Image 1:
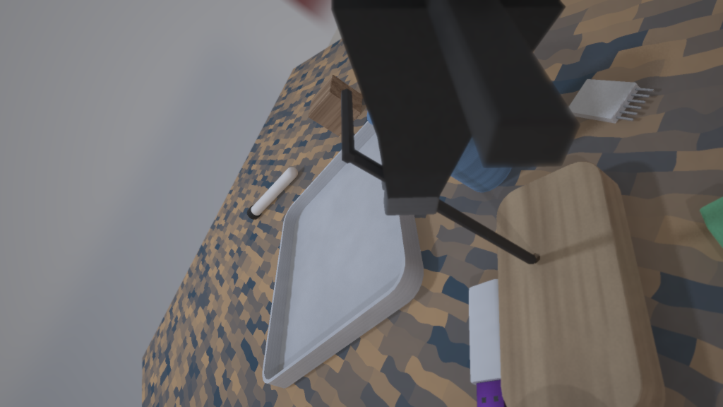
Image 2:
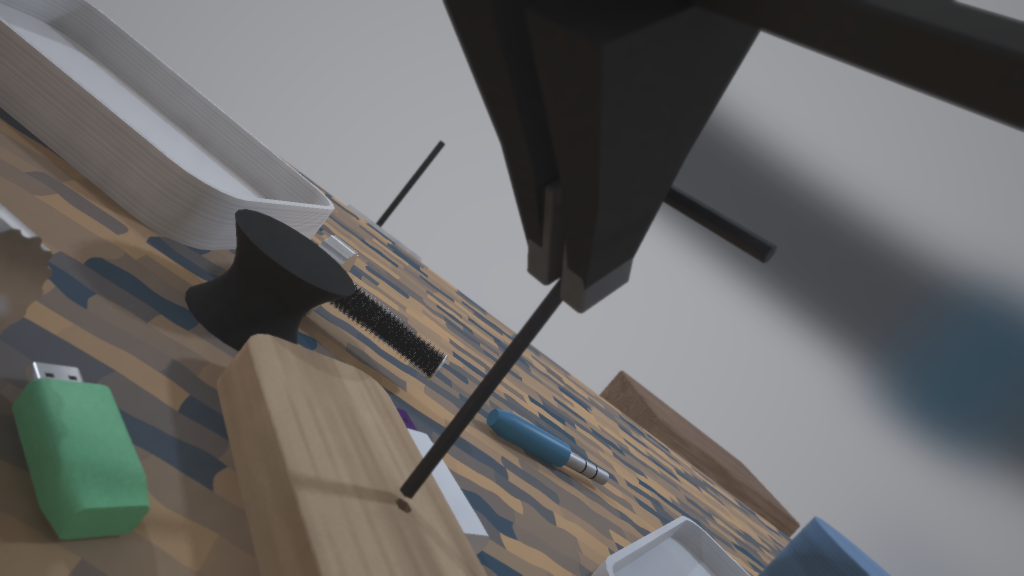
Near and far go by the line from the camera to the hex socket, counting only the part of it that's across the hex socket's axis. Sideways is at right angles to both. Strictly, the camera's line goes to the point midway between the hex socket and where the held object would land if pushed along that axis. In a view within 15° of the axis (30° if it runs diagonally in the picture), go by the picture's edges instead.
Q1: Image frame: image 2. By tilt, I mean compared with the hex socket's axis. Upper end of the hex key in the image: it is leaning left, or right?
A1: left
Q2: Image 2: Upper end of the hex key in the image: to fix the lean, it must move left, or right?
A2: right
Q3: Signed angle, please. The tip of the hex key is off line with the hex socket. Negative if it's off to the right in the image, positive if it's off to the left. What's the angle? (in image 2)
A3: -3°
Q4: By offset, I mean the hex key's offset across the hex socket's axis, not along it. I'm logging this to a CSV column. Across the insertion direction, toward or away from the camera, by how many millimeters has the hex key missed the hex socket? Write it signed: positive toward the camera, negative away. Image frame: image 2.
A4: -1.1
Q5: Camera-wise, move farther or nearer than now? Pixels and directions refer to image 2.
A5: Nearer
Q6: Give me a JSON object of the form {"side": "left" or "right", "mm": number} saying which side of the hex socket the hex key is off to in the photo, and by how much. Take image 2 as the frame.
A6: {"side": "left", "mm": 1.3}
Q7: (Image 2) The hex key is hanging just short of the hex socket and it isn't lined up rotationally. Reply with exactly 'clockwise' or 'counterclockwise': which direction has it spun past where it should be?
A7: counterclockwise
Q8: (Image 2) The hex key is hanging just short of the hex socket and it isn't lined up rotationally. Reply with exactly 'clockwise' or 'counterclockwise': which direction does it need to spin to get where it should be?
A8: clockwise
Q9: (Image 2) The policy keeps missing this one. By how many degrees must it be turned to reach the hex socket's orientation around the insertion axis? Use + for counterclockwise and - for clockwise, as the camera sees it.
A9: -14°
